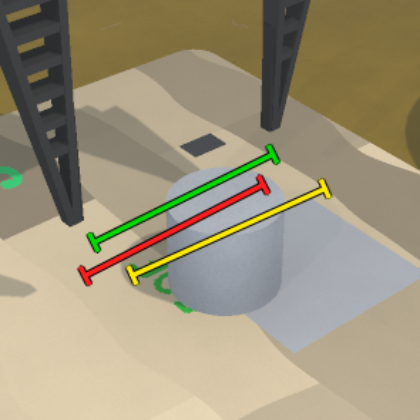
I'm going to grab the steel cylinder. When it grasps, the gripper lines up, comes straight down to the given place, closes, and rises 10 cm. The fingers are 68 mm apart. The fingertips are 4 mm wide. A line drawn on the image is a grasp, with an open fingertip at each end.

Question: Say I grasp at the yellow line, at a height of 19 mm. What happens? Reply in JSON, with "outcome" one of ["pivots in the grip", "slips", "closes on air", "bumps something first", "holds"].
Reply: {"outcome": "holds"}
